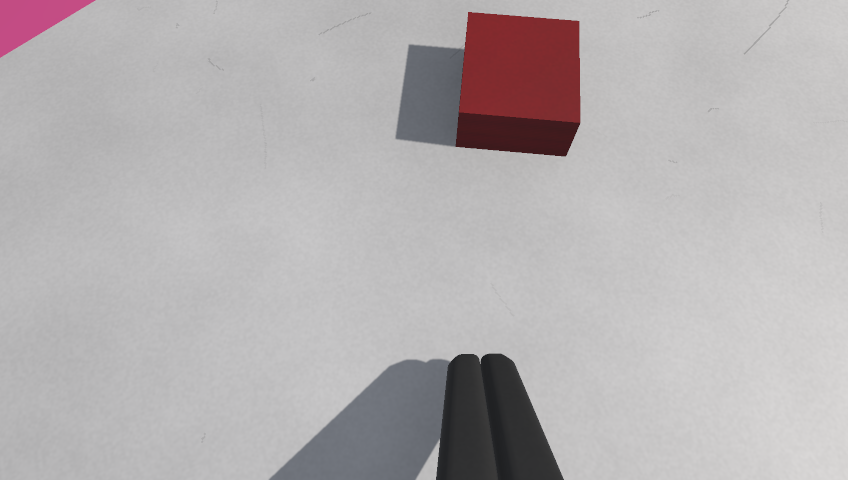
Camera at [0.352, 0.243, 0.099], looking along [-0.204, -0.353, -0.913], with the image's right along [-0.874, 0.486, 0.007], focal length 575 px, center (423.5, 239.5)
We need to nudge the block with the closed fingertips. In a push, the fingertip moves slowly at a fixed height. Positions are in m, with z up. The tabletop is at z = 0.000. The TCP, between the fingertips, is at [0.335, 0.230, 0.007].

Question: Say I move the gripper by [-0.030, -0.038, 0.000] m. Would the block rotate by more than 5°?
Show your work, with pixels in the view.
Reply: The push goes from [479, 365] to [511, 120].
In the view, it goes mostly up.
The center of mass is at [517, 84].
The push's line passes through the center of mass.
Pushing up, through the center of mass, slides it with almost no turn.
Answer: No.

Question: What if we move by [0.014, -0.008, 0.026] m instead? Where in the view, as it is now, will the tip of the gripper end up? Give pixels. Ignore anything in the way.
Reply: [361, 316]

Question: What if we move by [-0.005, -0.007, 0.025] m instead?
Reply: [506, 256]
